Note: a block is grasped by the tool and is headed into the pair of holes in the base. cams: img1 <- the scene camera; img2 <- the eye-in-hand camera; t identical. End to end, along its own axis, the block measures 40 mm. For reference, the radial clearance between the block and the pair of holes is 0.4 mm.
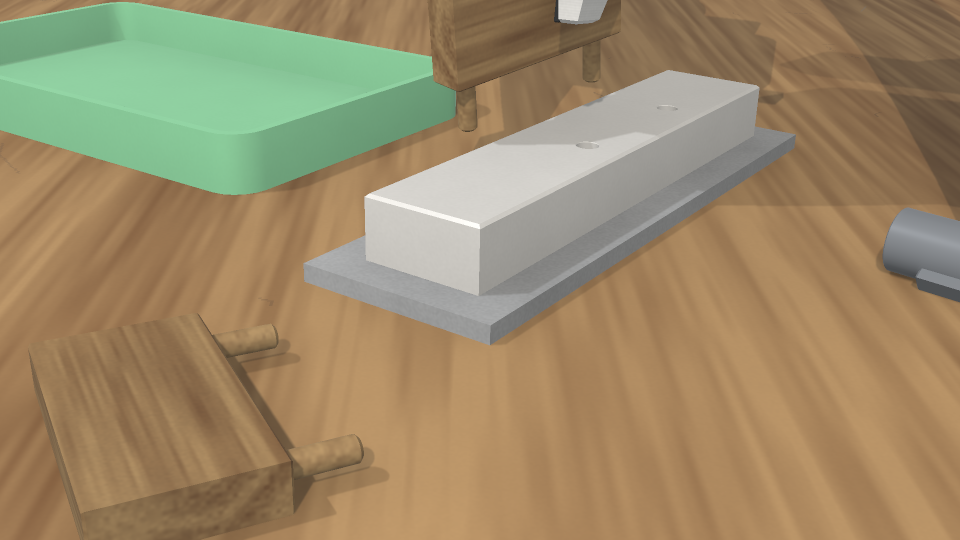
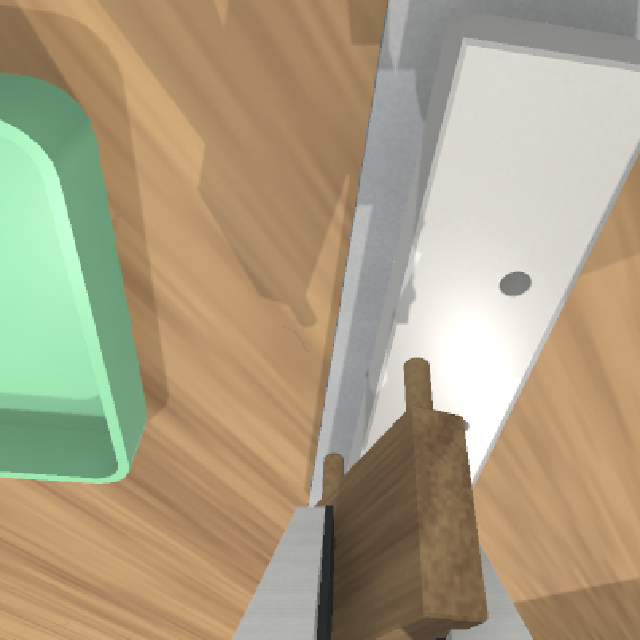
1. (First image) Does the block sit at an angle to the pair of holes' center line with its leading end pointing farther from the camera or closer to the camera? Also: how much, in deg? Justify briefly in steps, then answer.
If it were straight, the block would be seen about 75° from end-on
It's seen about 67° from end-on
Its back end leans 75 - 67 = 8° closer to the camera, so its leading end points farther from the camera
Answer: 8° farther
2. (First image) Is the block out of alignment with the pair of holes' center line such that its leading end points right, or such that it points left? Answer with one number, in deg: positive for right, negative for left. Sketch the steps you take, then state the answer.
Leading end at (532, 103)
20 mm back along its center line: (530, 22)
If it were straight, that would be at (535, 19)
The difference has a component of 4.9 px left
At about 4.33 px/mm, that's 4.9 / 4.33 = 1.1 mm
Its back end leans asin(1.1 / 20) = 3° that way, so its leading end points right
Answer: 3
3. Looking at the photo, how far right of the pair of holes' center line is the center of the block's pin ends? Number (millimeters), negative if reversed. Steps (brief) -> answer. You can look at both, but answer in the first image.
Leading end at (532, 103), pair of holes at (629, 125)
Gap along the axis ≈ 4.6 mm
Pushed straight in, it lands at (531, 122)
Its miss has a component of 98.2 px left
Scale that way ≈ 4.18 px/mm
Offset = 98.2 / 4.18 = 23.5 mm
Answer: -23.5
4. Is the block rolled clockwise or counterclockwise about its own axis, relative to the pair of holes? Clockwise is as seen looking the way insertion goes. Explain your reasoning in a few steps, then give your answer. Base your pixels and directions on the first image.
Across its leading end, its midline runs from (461, 131) to (597, 77)
Matched to the pair of holes, that would run from (479, 138) to (579, 72)
So it's rolled about 15° clockwise
Answer: clockwise
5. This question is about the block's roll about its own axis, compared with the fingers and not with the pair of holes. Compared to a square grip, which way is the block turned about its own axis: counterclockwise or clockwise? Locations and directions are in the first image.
clockwise
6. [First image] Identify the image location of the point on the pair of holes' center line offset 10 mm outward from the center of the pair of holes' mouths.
(632, 84)
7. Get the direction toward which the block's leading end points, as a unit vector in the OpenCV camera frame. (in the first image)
[0.05, 0.85, 0.52]
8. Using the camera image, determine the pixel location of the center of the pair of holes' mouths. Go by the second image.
(482, 364)
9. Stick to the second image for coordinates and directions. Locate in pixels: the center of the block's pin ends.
(370, 415)
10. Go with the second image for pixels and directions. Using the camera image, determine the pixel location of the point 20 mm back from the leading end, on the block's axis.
(370, 519)
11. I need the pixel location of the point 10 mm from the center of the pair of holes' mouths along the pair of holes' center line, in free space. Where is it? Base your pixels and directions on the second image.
(491, 405)
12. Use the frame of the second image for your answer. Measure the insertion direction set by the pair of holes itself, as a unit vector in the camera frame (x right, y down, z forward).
[0.00, -0.64, 0.77]
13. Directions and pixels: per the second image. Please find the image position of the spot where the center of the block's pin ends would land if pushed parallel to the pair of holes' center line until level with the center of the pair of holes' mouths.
(369, 396)
